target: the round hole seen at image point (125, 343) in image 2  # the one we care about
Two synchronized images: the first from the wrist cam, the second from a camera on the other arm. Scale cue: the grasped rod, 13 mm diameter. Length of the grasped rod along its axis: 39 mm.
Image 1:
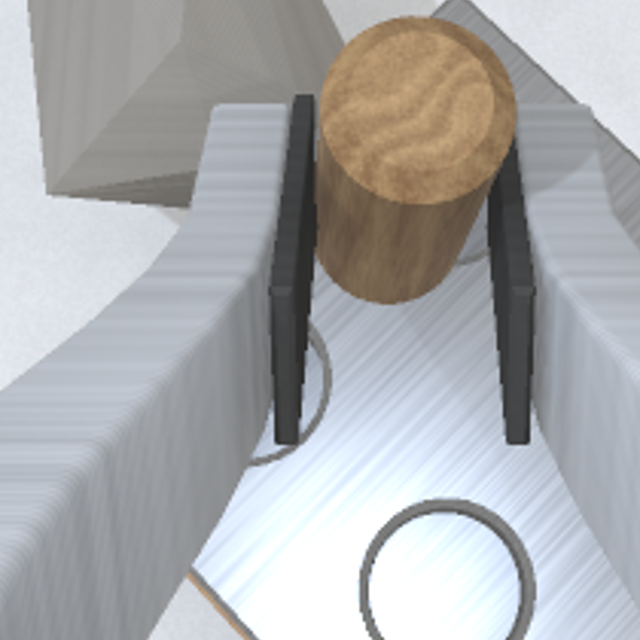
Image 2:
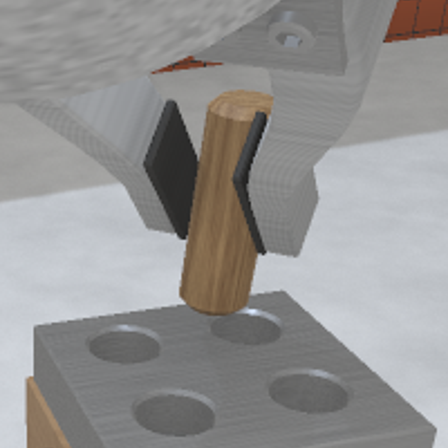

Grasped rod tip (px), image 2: x=212, y=304
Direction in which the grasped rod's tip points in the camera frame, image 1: [-0.07, 0.32, 0.94]
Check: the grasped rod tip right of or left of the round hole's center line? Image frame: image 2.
Right
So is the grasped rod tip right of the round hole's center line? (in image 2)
Yes
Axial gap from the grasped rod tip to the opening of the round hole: 6.0 mm
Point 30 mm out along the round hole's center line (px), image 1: x=209, y=323
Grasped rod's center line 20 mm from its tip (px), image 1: x=401, y=174
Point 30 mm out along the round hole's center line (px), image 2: x=132, y=191
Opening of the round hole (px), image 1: x=246, y=379
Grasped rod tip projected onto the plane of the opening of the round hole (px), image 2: x=209, y=332
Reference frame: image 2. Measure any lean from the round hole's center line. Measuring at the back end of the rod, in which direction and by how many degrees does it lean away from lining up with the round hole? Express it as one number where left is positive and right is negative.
-4°
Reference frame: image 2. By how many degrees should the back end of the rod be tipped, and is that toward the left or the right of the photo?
4°, toward the left.
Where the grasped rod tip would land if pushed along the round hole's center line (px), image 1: x=386, y=247
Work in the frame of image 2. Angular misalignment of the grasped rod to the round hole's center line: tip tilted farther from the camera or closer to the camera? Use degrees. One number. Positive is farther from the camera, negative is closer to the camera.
1
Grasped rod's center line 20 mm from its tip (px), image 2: x=229, y=204
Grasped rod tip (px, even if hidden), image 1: x=386, y=233
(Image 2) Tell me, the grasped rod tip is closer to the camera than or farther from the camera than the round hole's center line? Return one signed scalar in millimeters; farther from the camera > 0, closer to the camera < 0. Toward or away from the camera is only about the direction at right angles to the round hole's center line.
6.5
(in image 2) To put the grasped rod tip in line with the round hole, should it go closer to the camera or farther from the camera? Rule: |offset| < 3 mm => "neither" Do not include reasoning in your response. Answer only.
Closer
